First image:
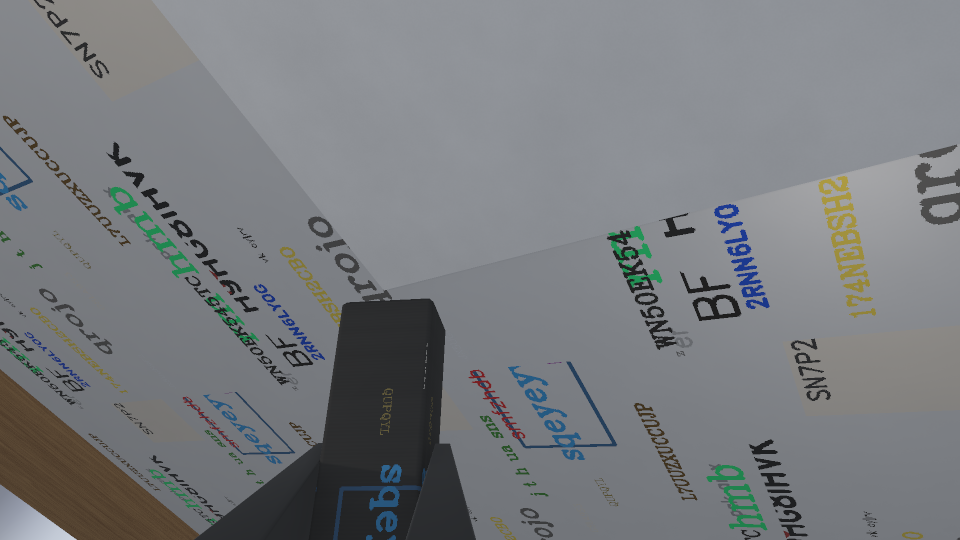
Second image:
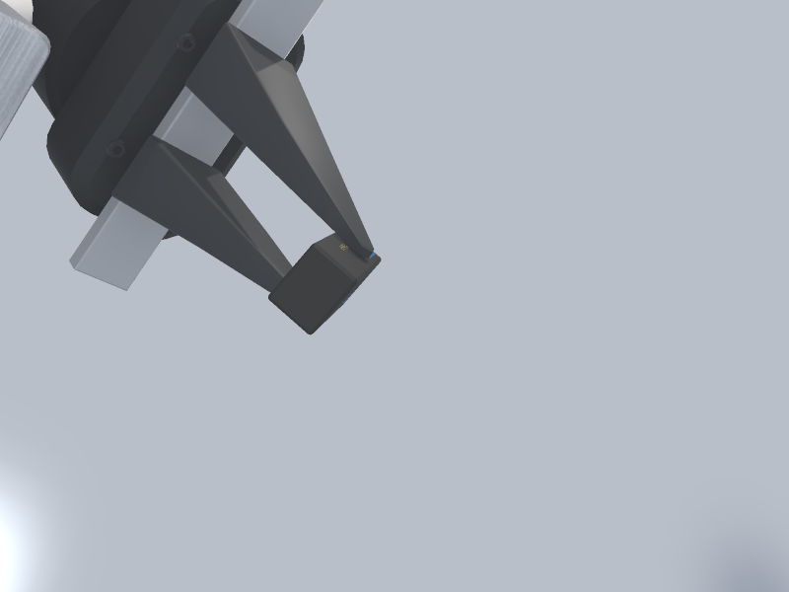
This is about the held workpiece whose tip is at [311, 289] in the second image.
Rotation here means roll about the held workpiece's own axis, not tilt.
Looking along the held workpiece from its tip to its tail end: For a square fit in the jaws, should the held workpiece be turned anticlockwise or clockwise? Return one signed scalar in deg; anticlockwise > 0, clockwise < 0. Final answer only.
5
